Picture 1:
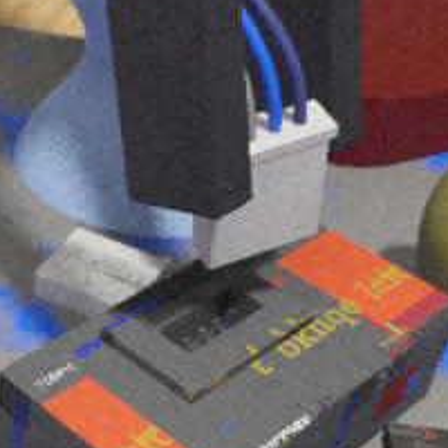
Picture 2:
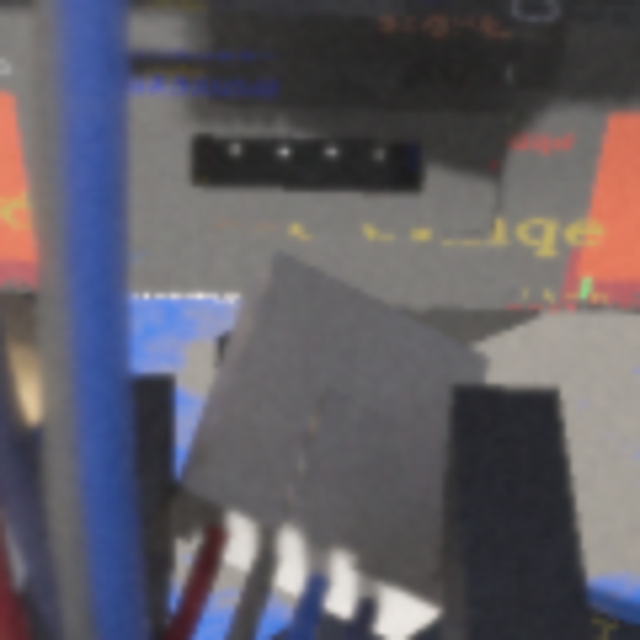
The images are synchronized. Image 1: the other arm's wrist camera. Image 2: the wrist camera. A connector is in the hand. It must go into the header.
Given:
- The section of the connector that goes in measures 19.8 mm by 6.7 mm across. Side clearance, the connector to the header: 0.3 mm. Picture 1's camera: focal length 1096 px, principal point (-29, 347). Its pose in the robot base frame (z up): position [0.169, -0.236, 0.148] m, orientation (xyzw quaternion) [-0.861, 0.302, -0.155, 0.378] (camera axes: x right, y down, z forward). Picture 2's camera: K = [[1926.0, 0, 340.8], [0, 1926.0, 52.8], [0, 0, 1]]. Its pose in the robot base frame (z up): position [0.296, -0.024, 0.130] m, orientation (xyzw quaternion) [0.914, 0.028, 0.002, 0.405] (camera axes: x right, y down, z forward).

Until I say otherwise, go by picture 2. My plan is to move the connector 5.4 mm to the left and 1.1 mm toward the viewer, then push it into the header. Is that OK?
No. Tilt the connector's rear end 14° to the right, pivoting on its leading end. Twist it 24° anticlockwise, as seen from its rear end. Then make that move, and push it straight in.
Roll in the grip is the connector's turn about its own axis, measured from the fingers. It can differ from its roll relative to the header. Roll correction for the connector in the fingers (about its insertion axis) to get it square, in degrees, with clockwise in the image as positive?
-24°
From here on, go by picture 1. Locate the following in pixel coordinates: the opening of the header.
(211, 318)
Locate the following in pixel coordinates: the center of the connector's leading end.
(254, 239)
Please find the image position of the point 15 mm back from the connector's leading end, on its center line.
(259, 172)
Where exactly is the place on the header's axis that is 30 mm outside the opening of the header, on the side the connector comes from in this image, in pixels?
(247, 172)
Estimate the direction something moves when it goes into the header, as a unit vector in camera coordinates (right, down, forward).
[-0.04, 0.75, 0.67]
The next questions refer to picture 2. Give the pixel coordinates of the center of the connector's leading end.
(369, 320)
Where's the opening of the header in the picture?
(307, 165)
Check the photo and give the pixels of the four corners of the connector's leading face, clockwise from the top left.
(278, 247), (493, 356), (455, 390), (246, 284)
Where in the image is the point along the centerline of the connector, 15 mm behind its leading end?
(321, 478)
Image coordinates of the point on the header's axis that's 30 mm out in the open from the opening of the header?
(295, 474)
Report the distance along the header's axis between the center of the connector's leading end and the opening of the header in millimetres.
15.1 mm
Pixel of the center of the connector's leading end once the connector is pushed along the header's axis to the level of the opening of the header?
(370, 174)
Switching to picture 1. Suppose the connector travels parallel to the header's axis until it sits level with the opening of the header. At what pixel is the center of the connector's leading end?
(236, 309)
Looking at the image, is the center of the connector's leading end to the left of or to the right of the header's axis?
Right
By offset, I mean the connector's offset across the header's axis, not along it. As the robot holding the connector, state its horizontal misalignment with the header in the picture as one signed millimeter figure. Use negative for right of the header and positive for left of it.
-3.7 mm
